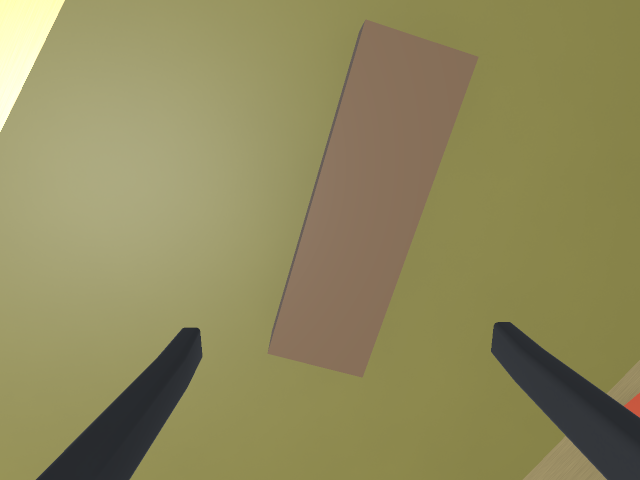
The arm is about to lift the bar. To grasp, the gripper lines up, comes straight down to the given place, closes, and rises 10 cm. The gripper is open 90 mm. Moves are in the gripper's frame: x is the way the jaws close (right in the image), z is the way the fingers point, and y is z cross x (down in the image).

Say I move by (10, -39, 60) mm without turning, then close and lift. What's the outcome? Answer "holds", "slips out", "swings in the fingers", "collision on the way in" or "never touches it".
holds

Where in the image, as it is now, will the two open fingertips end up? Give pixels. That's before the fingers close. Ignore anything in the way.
(252, 188) and (465, 185)

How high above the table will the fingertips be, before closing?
8 mm

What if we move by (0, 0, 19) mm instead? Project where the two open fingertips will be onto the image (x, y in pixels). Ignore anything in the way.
(214, 316) and (470, 312)

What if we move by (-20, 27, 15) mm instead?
(162, 392) and (412, 388)
